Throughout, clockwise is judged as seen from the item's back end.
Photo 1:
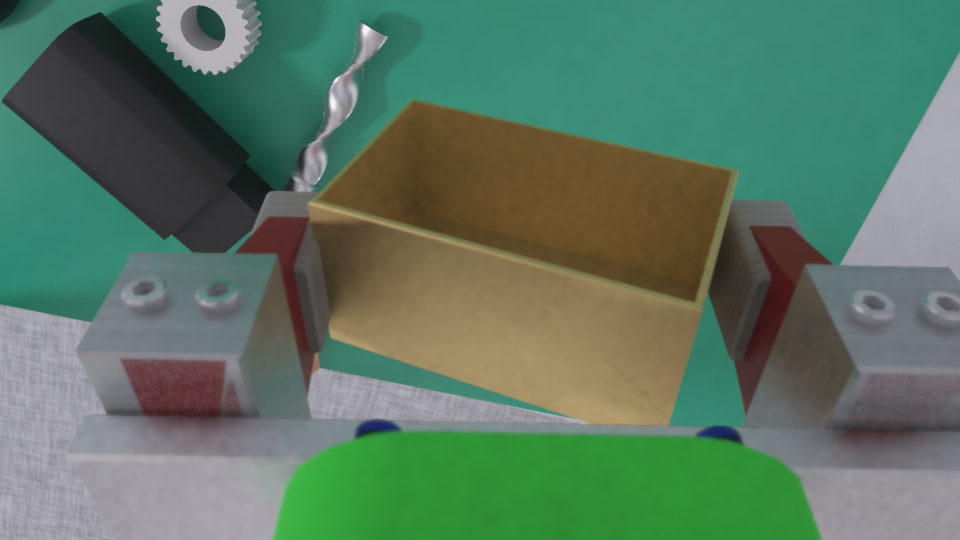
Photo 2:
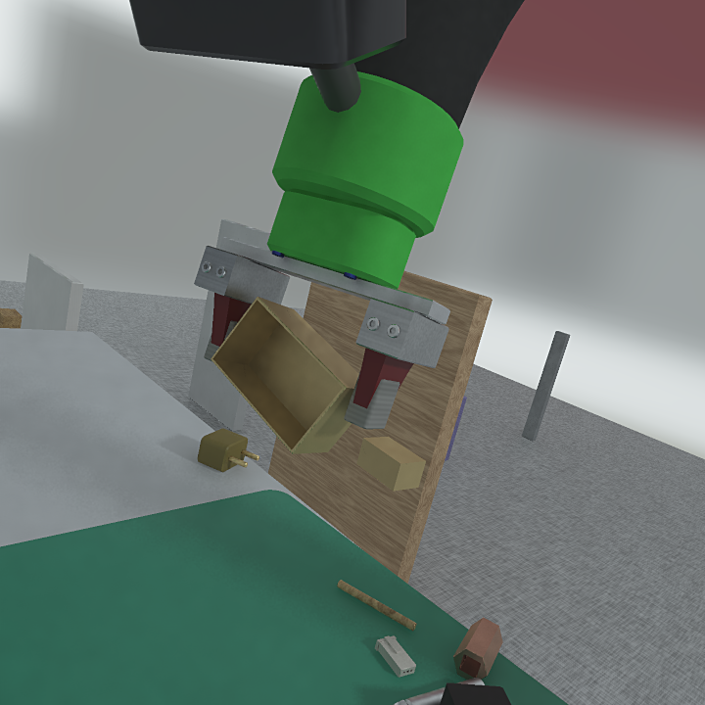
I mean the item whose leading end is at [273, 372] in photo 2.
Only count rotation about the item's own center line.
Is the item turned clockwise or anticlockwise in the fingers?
anticlockwise
